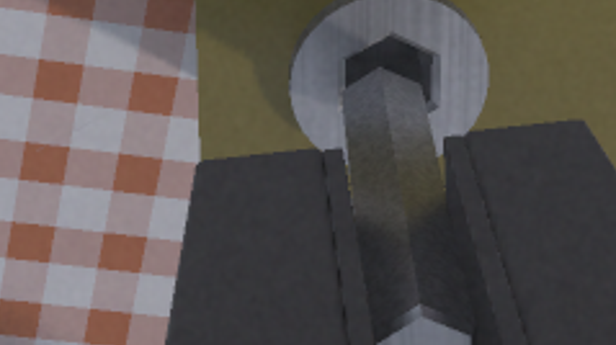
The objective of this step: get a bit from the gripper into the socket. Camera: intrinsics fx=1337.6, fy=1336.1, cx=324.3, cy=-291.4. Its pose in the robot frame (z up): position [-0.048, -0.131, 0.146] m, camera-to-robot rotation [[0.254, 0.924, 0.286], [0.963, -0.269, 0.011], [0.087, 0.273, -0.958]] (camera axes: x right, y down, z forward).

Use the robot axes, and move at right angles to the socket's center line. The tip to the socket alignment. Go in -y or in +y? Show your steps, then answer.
Move right ≈ 1.2 mm, along [0.04, 1.00, 0.00]
Move away from the camera ≈ -0.8 mm, along [1.00, -0.04, 0.00]
y: 1.2 × 1.0 + -0.8 × -0.04 = 1.2 mm
Answer: +y
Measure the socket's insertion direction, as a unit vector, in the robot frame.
[0.00, 0.00, -1.00]
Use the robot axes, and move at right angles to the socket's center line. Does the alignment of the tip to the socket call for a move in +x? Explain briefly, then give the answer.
Move right ≈ 1.2 mm, along [0.04, 1.00, 0.00]
Move away from the camera ≈ -0.8 mm, along [1.00, -0.04, 0.00]
x: 1.2 × 0.04 + -0.8 × 1.0 = -0.8 mm
Answer: No
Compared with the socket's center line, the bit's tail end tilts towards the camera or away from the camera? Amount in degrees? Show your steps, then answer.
Tip at [381, 106]
20 mm back along its center line: [404, 244]
If it were straight, that would be at [416, 257]
The difference has a component of 15.2 px towards the camera
At about 11.42 px/mm, that's 15.2 / 11.42 = 1.3 mm
Its tail end leans asin(1.3 / 20) = 4° that way, so its tip points away from the camera
Answer: 4° towards
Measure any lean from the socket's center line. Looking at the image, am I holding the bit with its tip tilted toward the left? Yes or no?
No
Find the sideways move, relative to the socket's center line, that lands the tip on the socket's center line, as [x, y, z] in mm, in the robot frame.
[-0.8, 1.2, 0.0]
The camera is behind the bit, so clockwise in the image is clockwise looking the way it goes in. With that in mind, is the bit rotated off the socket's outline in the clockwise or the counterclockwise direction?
It's rotated off in the counterclockwise direction.
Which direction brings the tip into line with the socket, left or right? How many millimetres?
1.2 mm right
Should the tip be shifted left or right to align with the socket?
Right
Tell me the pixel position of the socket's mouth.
[390, 83]
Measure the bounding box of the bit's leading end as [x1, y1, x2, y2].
[346, 72, 416, 140]
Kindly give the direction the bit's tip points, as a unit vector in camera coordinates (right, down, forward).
[-0.04, -0.22, 0.98]
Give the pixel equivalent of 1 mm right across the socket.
11.2
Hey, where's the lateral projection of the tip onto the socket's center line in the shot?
[392, 95]
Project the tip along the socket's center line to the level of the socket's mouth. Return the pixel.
[379, 94]
